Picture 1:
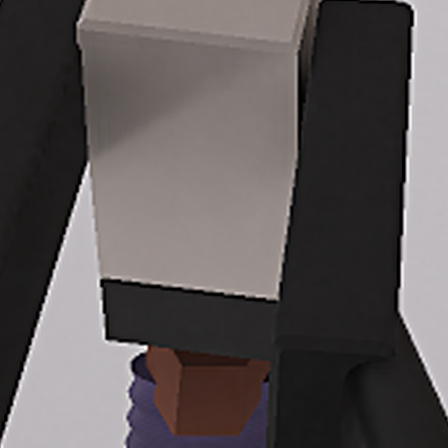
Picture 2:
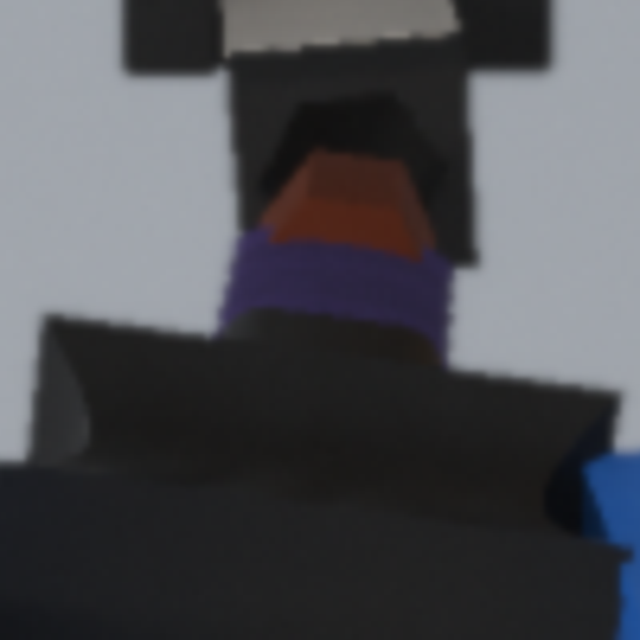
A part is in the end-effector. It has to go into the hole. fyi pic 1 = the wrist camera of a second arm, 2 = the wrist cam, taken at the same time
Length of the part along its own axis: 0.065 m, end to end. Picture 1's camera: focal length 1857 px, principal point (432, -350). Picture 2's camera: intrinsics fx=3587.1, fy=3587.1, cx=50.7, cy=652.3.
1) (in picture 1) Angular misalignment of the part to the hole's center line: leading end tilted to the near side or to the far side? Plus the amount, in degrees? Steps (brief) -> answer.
Leading end at (214, 317)
10 mm back along its center line: (207, 388)
If it were straight, that would be at (217, 389)
The difference has a component of 2.1 px to the far side
At about 10.64 px/mm, that's 2.1 / 10.64 = 0.2 mm
Its rear end leans asin(0.2 / 10) = 1° that way, so its leading end points to the near side
So: 1° to the near side
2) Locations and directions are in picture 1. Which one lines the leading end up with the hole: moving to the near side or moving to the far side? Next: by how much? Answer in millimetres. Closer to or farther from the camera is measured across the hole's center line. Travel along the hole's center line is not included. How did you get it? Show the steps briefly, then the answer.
Picture 1: leading end at (214, 317), hole at (218, 282)
Picture 2: leading end at (348, 226), hole at (354, 179)
Let g be the gap along the axis, d the offset away from picture 1's camera, and s the offset to the right in picture 1
s ≈ -0.4 mm
In picture 1 it looks 2.7 mm out along the axis: 0.59 g - 0.81 d = 2.7
In picture 2 it looks 2.7 mm out along the axis: 0.3 g + 0.9 d + 0.3 s = 2.7
Solving: g = 6.1 mm, d = 1.1 mm
So: 1.1 mm to the near side
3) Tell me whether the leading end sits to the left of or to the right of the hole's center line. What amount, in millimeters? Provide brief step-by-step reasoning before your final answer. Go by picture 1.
Leading end at (214, 317), hole at (218, 282)
Gap along the axis ≈ 6.1 mm
Pushed straight in, it lands at (213, 271)
Its miss has a component of 5.4 px left
Scale that way ≈ 12.71 px/mm
Offset = 5.4 / 12.71 = 0.4 mm
So: 0.4 mm left
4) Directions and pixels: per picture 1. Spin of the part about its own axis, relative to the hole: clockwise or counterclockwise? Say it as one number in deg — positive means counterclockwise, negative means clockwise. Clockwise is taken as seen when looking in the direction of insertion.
-11
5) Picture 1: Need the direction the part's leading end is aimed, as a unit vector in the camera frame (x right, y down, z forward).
[0.13, -0.80, -0.58]
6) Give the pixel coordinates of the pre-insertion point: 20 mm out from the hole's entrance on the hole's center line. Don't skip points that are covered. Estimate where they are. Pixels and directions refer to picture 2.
(370, 284)
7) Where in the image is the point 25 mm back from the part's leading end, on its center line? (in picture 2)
(328, 372)
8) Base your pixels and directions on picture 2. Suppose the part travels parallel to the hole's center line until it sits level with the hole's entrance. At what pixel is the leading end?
(344, 195)
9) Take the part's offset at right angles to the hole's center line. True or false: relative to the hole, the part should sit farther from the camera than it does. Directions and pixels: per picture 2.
False
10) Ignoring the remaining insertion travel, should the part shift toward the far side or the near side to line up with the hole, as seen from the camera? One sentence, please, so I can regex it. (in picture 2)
It should shift toward the near side.
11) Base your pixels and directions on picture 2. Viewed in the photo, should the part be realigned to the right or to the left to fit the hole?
Right
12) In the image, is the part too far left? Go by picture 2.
Yes
